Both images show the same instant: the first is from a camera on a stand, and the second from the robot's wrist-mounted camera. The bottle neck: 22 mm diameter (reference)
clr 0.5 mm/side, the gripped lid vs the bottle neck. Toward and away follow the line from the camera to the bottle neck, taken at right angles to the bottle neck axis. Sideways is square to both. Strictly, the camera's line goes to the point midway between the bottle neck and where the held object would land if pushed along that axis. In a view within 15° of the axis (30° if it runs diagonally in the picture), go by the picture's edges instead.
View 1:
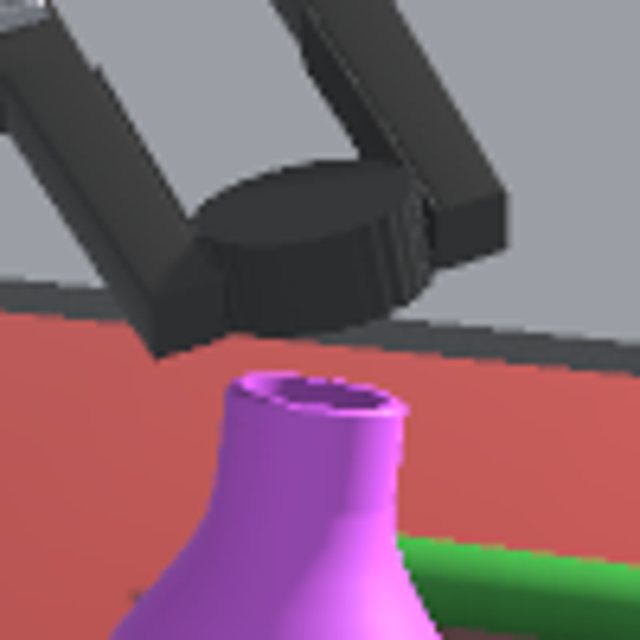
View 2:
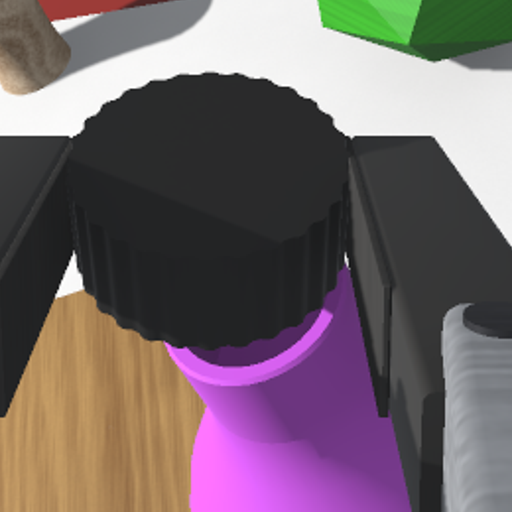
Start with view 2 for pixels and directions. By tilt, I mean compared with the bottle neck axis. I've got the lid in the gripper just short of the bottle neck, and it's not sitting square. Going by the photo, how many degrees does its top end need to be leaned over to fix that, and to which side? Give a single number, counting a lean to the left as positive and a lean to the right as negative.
20.9°
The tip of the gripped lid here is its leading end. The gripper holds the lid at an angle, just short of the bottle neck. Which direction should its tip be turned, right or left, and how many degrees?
Right, 20.9 degrees
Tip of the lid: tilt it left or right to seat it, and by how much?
Right by 20.9°
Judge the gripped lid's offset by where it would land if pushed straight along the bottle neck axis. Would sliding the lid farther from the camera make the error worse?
No
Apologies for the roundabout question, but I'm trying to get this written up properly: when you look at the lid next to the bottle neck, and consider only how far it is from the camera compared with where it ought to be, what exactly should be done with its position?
Move it farther from the camera
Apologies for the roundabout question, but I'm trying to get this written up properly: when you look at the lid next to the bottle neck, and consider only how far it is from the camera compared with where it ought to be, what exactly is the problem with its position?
It's too close to the camera
